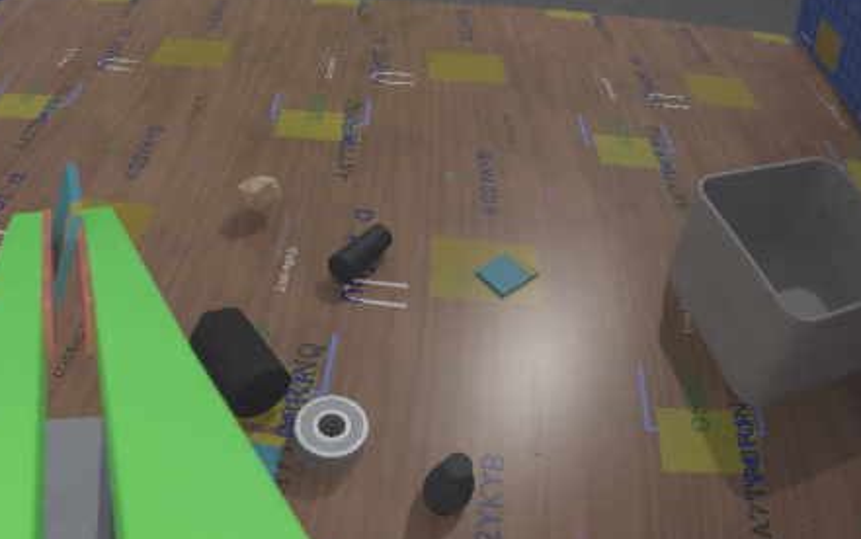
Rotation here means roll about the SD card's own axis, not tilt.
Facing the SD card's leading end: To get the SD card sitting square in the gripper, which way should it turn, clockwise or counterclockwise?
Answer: Clockwise
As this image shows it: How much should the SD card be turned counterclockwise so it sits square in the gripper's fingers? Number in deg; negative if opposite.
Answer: 16
